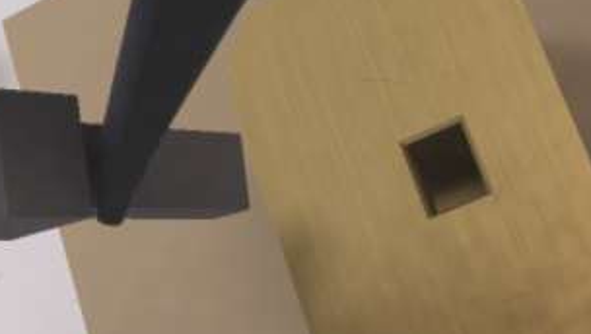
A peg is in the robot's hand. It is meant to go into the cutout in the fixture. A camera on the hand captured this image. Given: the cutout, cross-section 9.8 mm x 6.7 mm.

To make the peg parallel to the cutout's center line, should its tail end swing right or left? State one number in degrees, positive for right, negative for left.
23.0

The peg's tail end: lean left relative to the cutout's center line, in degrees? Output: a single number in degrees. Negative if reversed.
23.0

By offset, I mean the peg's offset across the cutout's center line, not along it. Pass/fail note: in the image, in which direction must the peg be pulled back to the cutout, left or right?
Right

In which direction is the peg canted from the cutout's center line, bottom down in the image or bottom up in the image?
Up

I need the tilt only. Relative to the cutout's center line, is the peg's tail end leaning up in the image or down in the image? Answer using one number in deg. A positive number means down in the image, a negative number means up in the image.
12.7

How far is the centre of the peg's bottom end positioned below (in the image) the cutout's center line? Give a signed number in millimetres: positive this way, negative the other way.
2.3

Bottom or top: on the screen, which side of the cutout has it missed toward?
bottom

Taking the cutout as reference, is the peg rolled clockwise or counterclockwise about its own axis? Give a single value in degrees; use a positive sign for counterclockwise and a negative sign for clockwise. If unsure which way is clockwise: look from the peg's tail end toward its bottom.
-17.0

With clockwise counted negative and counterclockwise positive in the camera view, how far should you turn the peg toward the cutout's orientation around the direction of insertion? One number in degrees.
+17.0°

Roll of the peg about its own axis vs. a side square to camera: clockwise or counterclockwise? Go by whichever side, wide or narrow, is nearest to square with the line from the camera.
Counterclockwise
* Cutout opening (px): (445, 167)
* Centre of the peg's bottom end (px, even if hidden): (229, 177)
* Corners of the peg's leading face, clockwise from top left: (211, 149), (240, 140), (248, 205), (218, 213)
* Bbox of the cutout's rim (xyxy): [404, 119, 487, 214]
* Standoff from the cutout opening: 14.7 mm
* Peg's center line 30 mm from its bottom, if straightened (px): (132, 72)
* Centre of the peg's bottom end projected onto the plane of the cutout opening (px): (267, 217)
